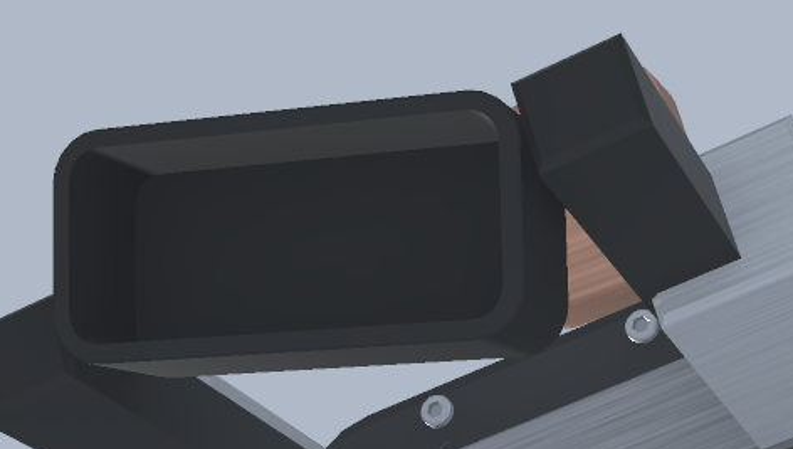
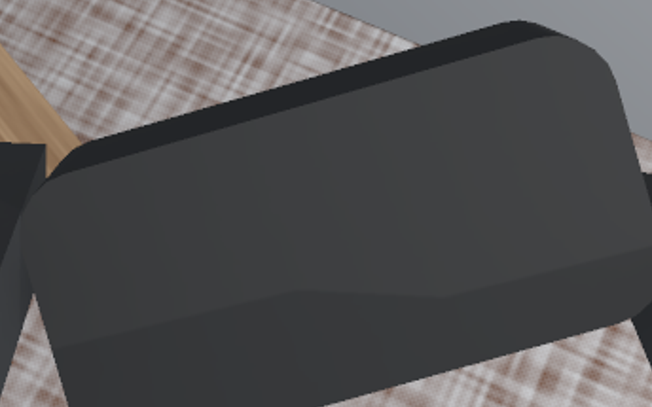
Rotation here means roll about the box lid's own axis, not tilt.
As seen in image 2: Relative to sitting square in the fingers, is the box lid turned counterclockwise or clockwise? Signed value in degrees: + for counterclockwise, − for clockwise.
19
